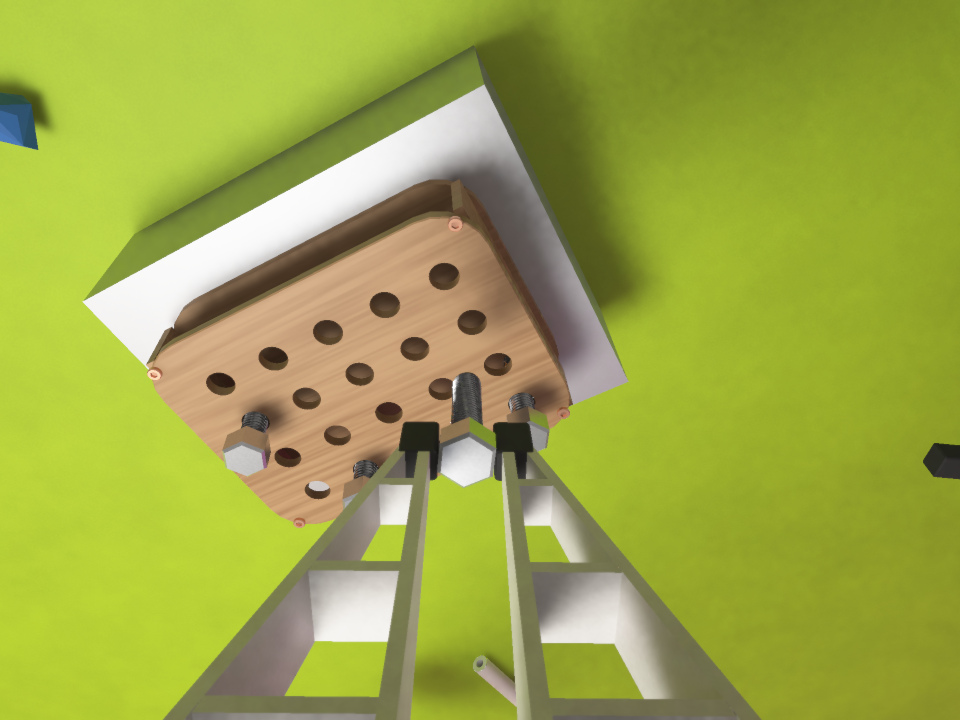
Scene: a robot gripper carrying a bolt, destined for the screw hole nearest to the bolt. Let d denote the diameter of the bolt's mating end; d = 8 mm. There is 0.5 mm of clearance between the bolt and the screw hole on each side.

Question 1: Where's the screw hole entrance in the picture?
(472, 322)
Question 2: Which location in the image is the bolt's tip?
(466, 384)
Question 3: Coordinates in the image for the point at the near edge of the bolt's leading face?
(465, 371)
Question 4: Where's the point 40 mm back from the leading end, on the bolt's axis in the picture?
(466, 458)
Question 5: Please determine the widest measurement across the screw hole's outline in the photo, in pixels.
30 px
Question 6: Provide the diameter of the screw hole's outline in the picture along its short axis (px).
25 px
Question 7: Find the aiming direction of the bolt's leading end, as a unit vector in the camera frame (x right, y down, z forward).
[0.00, -0.37, 0.93]
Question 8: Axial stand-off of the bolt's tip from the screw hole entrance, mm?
24.5 mm
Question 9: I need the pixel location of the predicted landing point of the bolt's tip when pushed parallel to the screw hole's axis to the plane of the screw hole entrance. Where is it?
(462, 335)
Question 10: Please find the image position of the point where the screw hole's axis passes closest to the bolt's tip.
(477, 370)
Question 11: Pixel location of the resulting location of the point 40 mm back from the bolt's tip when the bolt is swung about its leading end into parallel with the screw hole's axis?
(475, 490)
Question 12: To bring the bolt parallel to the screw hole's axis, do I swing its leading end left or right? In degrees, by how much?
left, 1.9°
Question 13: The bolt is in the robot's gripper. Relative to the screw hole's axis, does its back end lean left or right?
left
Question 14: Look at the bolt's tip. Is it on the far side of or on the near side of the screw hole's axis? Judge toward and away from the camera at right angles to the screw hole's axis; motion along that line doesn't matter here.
far side
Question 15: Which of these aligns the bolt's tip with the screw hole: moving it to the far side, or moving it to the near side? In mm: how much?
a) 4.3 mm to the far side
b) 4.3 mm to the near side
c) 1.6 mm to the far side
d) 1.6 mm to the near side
b
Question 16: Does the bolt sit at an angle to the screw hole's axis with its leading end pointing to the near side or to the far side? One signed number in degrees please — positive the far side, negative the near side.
13.3
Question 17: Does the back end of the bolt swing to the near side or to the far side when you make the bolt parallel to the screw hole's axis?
far side
